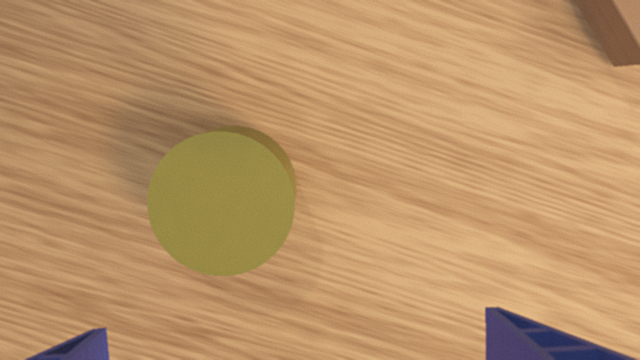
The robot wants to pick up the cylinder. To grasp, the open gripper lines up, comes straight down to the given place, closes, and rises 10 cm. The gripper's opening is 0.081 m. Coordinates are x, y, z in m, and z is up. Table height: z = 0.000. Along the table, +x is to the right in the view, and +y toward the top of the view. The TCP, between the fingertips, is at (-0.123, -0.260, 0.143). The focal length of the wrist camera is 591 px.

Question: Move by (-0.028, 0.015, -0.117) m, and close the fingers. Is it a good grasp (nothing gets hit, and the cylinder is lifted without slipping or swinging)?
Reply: Yes.

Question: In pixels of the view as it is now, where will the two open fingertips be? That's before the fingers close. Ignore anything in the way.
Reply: (133, 198) and (332, 188)

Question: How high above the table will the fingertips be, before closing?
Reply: 0.026 m

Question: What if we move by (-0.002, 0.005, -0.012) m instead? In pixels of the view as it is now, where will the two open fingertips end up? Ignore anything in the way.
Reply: (118, 319) and (463, 300)

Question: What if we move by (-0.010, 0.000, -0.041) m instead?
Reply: (121, 298) and (406, 283)
